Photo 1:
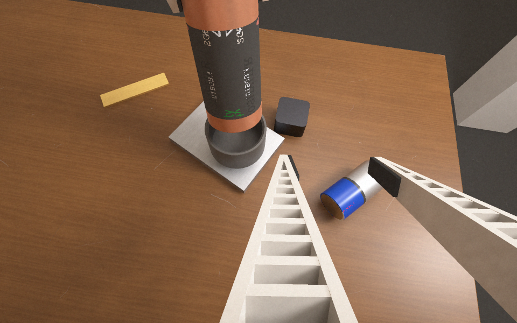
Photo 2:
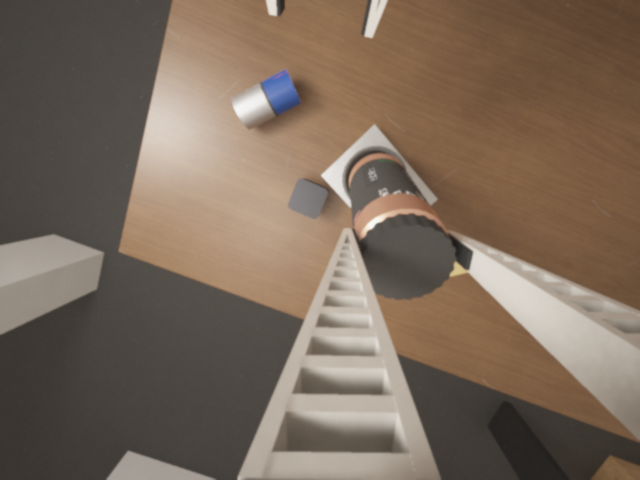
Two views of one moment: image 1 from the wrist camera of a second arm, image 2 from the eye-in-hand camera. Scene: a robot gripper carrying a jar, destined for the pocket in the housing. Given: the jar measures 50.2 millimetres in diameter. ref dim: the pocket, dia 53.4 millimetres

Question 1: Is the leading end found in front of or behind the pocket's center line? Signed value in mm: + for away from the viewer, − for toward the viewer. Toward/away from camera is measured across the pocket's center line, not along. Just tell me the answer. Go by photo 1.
+1
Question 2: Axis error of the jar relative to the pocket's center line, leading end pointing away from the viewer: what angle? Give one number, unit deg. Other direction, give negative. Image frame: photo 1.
-19
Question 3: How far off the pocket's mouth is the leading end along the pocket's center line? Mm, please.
17 mm
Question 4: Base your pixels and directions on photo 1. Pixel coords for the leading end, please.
(235, 116)
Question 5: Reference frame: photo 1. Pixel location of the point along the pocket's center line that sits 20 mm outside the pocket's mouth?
(234, 115)
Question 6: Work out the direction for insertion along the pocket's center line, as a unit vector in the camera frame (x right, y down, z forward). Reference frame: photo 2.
[0.03, -0.22, 0.98]
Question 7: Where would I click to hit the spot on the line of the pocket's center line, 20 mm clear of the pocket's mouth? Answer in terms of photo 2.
(378, 179)
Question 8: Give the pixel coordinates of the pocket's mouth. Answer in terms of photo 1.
(235, 126)
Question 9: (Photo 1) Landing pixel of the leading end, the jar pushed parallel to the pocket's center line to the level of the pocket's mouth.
(236, 125)
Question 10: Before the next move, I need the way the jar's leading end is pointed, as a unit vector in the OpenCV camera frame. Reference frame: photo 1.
[0.04, 0.67, 0.74]
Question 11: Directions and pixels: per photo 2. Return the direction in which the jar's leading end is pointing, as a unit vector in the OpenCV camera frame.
[0.04, -0.53, 0.85]
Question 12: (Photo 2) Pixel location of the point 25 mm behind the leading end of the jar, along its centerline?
(380, 192)
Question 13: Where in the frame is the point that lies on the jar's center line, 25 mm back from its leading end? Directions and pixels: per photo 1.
(232, 93)
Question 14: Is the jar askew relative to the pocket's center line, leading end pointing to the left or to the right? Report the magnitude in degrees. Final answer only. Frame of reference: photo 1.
1° right
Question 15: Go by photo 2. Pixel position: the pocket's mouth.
(374, 179)
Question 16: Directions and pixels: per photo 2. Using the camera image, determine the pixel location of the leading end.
(376, 181)
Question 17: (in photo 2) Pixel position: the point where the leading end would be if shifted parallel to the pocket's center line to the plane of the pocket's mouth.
(374, 181)
